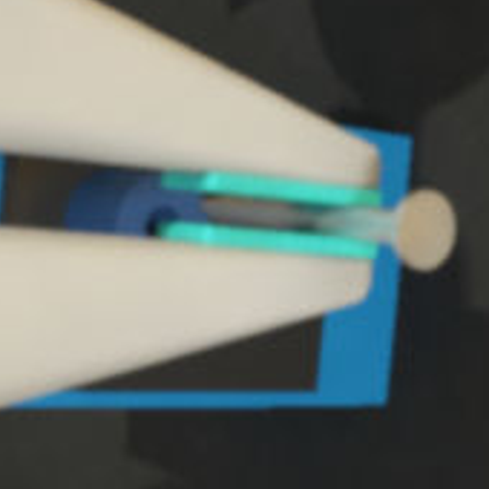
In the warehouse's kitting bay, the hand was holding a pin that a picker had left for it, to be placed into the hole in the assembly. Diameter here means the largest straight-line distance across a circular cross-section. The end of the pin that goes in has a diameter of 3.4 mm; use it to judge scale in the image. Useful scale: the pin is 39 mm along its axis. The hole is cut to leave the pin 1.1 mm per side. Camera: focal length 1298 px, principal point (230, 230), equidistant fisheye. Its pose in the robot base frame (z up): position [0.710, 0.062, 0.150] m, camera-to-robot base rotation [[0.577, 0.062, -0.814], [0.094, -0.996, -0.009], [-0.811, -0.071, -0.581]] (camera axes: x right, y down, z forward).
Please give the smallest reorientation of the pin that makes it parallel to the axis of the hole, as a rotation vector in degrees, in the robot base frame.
[0, 0, 0]
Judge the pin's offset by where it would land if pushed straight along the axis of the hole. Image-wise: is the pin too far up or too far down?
Too far up
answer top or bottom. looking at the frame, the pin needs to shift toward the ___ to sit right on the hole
bottom
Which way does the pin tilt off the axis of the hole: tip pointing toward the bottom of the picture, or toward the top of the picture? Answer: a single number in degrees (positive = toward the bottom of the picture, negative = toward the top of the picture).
-0.4
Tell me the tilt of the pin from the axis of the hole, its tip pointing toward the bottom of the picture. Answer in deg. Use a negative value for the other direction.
-0.4
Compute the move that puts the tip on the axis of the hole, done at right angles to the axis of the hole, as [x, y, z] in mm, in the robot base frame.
[0.0, -2.8, -5.2]
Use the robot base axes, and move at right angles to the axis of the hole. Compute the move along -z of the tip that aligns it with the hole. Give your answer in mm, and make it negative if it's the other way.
5.2
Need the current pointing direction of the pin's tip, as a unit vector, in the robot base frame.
[-1.00, 0.01, 0.01]
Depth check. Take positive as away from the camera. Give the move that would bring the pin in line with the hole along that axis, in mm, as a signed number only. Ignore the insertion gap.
+5.2
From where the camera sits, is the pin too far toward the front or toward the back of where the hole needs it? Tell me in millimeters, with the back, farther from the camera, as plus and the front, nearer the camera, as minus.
-5.2 mm
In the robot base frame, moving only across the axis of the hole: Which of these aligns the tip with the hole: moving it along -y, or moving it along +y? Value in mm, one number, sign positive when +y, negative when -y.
-2.8
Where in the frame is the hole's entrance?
(163, 226)
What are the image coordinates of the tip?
(198, 207)
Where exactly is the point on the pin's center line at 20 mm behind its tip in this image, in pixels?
(304, 218)
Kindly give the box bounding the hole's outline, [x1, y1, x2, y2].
[145, 205, 181, 248]
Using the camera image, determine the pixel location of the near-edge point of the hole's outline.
(145, 225)
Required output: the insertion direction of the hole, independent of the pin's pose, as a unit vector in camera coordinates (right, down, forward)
[-0.58, -0.06, 0.81]
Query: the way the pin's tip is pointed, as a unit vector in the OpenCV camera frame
[-0.58, -0.07, 0.81]
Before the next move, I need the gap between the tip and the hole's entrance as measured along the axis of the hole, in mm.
15.4 mm
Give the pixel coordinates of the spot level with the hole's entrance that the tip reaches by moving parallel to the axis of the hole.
(131, 202)
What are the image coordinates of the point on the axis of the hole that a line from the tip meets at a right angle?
(231, 234)
